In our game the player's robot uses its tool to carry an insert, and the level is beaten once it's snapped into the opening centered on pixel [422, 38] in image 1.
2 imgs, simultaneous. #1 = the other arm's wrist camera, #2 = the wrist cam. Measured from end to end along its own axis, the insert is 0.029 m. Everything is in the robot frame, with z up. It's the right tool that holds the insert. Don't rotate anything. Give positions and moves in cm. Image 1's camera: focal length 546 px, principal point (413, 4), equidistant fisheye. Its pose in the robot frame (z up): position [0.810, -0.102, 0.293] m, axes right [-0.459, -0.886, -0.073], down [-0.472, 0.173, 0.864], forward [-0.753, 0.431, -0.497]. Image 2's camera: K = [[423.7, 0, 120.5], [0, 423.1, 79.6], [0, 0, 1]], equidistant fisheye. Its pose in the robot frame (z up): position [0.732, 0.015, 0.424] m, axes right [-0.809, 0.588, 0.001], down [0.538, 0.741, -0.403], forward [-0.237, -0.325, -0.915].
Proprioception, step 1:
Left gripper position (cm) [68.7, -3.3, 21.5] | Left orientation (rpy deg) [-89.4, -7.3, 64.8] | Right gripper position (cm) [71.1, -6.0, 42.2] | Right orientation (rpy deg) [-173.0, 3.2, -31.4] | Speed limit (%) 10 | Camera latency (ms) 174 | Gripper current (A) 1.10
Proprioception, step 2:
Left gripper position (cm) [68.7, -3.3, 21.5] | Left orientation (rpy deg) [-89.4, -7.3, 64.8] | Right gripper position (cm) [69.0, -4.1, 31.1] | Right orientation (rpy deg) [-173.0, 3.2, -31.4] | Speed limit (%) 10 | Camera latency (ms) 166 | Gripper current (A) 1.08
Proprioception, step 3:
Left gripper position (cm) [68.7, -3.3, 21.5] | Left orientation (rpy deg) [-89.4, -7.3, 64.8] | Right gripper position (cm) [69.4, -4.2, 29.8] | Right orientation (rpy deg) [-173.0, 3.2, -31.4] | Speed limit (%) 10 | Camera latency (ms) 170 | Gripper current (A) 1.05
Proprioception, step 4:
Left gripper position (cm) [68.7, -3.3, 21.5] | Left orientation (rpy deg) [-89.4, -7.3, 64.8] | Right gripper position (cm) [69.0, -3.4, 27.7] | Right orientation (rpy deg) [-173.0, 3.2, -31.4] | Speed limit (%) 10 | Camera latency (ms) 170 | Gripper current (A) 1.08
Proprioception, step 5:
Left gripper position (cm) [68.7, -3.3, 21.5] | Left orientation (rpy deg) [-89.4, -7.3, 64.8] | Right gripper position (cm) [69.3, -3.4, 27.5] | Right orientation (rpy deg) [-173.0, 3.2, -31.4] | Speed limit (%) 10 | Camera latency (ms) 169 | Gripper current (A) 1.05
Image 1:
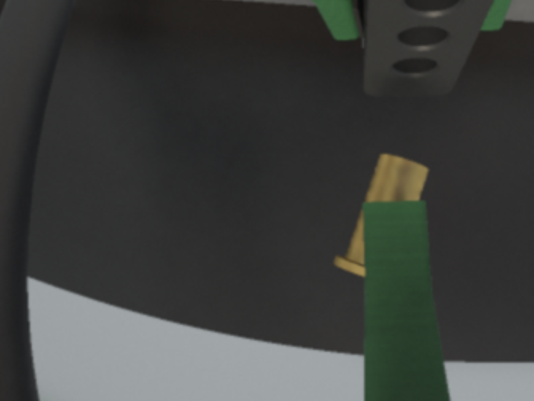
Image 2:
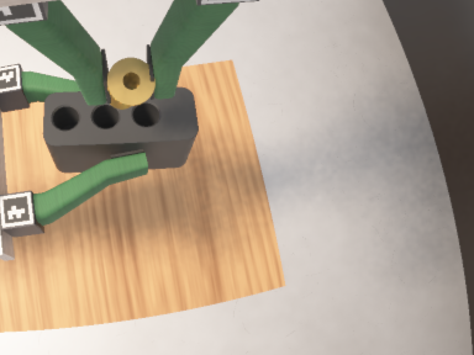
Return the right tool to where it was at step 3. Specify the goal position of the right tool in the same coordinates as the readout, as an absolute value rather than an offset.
[69.4, -4.2, 29.8]
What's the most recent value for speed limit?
10%
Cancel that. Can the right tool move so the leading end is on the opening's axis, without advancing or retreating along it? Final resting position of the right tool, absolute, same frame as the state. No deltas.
[69.6, -4.3, 27.4]
